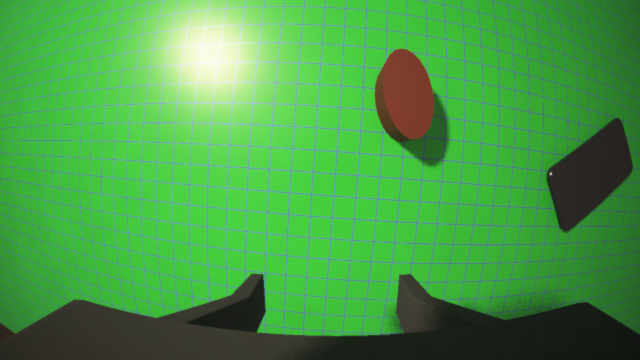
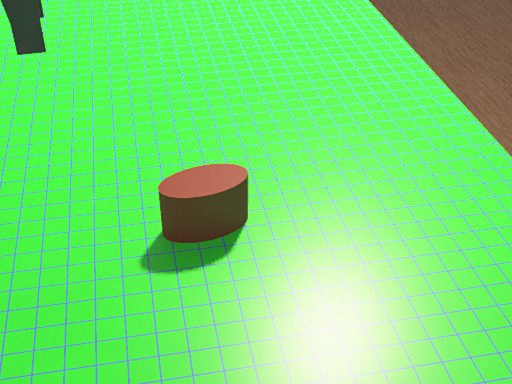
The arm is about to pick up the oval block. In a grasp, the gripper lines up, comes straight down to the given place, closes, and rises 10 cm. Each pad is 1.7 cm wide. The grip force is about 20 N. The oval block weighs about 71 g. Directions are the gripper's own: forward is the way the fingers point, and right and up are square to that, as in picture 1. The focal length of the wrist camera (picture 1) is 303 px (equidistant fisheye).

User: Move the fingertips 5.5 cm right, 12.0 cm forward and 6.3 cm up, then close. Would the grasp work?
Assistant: No

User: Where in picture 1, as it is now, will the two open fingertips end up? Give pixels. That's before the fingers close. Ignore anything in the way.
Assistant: (369, 145) and (435, 147)

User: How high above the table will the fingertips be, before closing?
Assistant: 2.0 cm
